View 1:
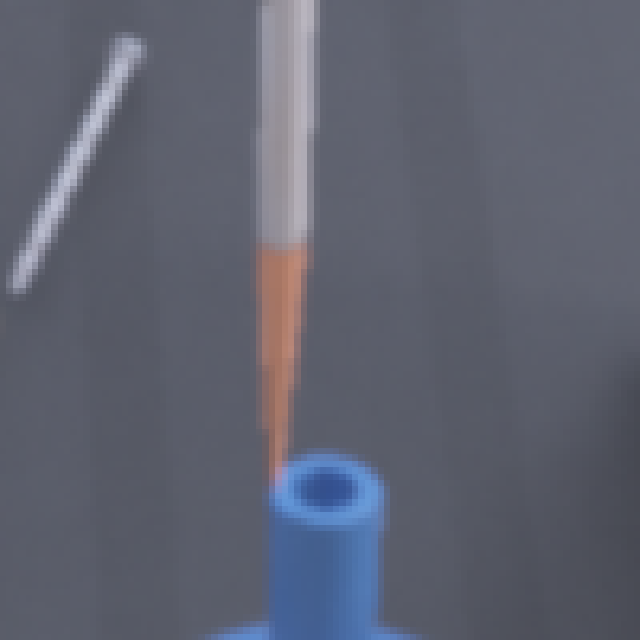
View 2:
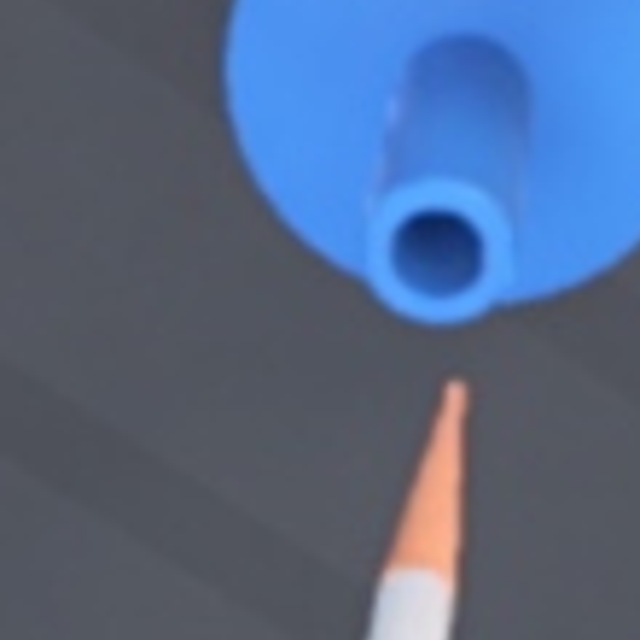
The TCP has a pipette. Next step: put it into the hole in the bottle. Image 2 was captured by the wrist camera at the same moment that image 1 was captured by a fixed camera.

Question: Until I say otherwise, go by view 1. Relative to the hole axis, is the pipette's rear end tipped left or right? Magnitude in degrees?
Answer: 0°

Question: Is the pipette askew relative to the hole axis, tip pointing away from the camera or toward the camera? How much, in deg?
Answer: toward, 1°

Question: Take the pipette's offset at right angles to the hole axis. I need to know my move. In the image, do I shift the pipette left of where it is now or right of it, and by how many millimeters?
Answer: Right of it, 6.2 mm

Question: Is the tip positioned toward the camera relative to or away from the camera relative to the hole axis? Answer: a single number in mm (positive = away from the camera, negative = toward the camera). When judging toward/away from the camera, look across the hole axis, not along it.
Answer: -7.8
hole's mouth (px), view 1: (325,489)
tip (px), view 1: (274,486)
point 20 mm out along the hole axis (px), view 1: (329,355)
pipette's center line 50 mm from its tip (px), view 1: (284,131)
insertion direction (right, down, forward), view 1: [-0.02, 0.73, 0.68]
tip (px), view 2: (455,387)
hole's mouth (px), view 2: (437,254)
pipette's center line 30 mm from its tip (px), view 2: (423,560)
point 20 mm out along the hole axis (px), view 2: (419,358)
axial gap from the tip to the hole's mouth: 6.1 mm
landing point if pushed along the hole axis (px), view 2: (460,355)
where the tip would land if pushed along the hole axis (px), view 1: (273,526)
